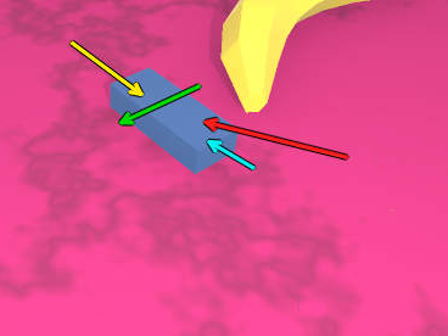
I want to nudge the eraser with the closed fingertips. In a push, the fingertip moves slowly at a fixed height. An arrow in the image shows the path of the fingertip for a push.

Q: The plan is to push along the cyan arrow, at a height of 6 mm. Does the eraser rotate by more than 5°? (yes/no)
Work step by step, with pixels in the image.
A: The push goes from [253, 167] to [209, 141].
In the image, it goes mostly left.
The center of mass is at [170, 117].
The push's line passes through the center of mass.
Pushing left, through the center of mass, slides it with almost no turn.
Answer: no
